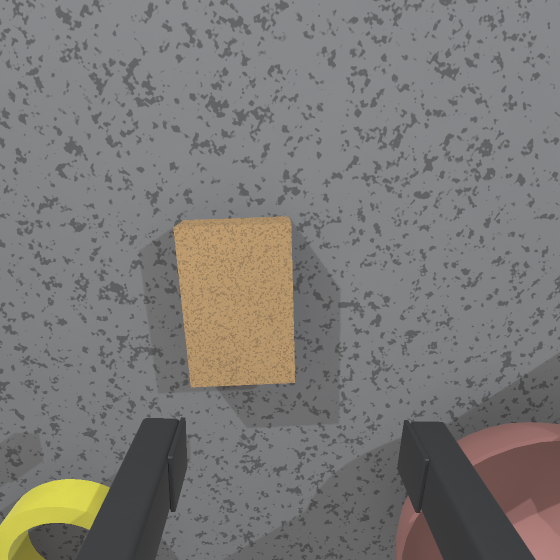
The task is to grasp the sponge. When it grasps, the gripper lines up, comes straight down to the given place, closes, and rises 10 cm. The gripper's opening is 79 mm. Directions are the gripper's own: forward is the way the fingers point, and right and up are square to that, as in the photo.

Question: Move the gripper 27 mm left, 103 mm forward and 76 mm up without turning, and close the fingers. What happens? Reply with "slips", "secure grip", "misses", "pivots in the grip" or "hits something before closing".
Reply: slips

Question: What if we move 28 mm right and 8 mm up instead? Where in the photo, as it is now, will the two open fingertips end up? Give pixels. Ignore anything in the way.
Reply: (265, 424) and (478, 427)

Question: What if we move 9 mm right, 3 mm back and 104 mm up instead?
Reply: (203, 142) and (474, 153)
